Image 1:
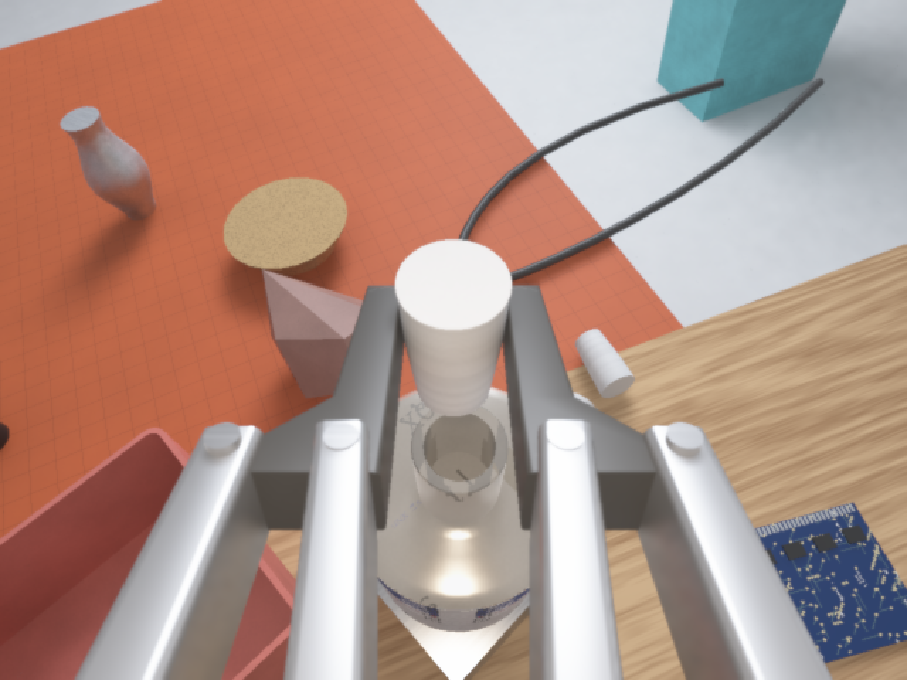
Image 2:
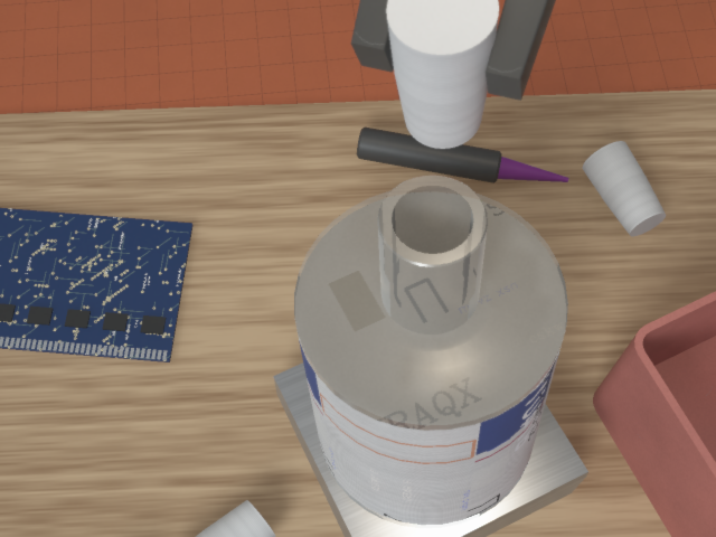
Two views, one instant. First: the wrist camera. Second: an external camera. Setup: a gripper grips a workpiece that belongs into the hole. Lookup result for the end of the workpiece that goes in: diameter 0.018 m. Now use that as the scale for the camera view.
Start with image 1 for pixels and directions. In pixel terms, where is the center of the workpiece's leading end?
(453, 383)
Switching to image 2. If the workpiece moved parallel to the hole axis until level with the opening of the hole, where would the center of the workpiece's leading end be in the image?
(438, 220)
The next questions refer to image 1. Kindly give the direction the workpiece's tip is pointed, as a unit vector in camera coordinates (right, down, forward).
[0.00, 0.57, 0.82]
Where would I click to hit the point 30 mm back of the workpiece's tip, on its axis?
(453, 292)
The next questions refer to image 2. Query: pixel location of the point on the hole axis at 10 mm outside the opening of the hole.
(433, 194)
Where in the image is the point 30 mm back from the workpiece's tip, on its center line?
(442, 19)
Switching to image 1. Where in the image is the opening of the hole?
(459, 445)
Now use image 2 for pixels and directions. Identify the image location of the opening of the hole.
(432, 219)
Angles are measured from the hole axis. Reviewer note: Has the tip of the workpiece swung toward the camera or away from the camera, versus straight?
The tip has swung 6° away from the camera.
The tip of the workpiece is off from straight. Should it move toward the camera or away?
toward
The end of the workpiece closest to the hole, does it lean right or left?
It leans right.
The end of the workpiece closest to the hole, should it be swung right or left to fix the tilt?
It should be swung left.
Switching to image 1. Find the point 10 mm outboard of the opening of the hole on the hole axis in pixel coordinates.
(459, 432)
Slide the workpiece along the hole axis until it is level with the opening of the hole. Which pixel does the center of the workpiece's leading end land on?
(453, 445)
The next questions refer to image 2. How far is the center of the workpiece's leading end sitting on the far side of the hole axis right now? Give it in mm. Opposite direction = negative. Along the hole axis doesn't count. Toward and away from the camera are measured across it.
-0.4
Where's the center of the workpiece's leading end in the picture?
(443, 115)
